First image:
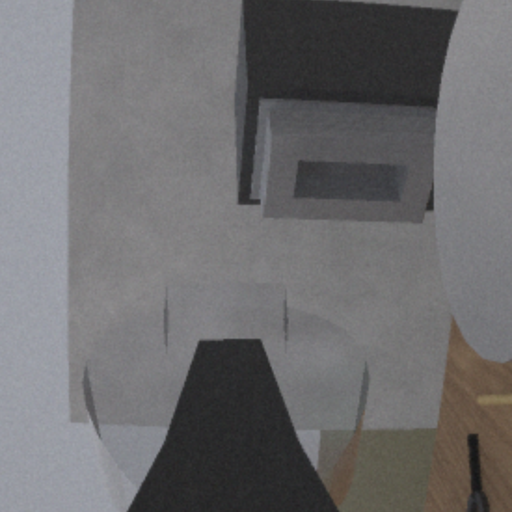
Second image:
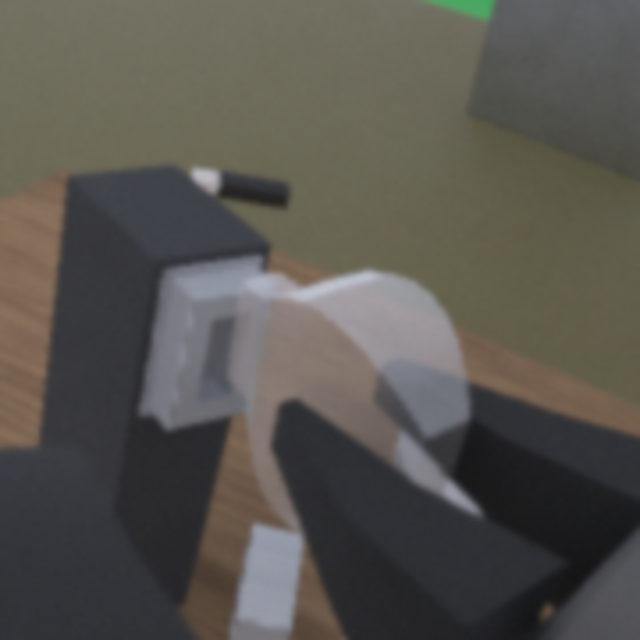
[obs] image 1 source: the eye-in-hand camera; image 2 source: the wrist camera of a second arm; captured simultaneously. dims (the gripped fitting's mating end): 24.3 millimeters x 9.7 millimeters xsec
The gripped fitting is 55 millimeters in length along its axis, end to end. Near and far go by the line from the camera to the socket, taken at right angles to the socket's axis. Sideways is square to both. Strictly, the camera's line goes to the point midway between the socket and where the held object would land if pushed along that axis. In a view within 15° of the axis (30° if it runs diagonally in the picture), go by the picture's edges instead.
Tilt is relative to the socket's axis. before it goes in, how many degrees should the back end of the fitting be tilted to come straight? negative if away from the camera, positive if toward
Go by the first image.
-5°
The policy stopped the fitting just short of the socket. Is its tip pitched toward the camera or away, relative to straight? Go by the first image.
Its tip is pitched away from the camera.
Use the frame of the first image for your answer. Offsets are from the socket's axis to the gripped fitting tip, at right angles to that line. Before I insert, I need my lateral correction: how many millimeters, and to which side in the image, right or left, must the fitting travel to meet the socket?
29.7 mm, right
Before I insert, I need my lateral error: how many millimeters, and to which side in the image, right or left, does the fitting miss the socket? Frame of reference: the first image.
29.7 mm, left
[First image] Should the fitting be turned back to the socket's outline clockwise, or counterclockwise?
clockwise
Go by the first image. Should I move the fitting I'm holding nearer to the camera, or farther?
I should move it nearer.
